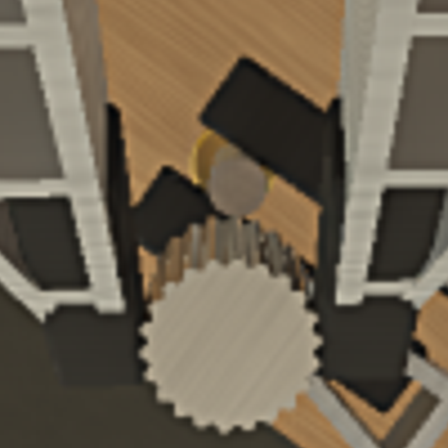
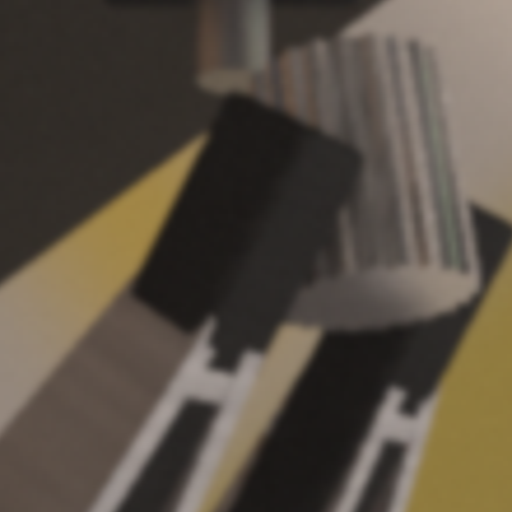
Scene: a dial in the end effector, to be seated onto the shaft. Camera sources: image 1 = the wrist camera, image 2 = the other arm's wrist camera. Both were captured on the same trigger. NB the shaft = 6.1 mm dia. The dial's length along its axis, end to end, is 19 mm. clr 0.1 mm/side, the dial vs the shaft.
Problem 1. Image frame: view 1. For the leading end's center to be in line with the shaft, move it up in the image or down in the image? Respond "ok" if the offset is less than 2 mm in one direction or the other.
up
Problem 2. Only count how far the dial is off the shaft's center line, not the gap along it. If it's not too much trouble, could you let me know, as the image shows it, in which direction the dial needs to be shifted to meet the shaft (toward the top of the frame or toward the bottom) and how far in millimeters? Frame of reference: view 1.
Toward the top of the frame, 10.9 mm
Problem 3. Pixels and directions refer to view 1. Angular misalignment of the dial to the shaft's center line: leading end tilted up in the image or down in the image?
up
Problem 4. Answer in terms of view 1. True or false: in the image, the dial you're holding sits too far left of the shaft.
True
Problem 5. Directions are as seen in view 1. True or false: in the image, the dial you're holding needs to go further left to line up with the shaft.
False
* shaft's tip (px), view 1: (237, 187)
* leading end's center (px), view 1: (228, 293)
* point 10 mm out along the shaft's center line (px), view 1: (238, 193)
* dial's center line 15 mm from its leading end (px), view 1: (230, 333)
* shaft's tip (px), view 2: (232, 81)
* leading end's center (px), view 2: (346, 78)
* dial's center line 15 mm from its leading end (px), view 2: (369, 247)
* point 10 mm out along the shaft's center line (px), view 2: (232, 191)
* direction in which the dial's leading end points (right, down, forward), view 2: [-0.10, -0.93, 0.37]
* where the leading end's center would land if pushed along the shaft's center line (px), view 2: (345, 58)
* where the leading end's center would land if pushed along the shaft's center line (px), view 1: (228, 291)
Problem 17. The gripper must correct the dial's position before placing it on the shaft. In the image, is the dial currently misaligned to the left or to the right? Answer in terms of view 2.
To the right
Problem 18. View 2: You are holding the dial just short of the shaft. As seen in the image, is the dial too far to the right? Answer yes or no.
Yes
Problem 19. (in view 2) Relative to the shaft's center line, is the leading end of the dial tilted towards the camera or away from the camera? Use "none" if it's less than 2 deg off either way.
away
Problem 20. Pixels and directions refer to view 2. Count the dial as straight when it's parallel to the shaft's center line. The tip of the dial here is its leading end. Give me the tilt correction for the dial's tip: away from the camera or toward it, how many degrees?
Toward the camera, 4°
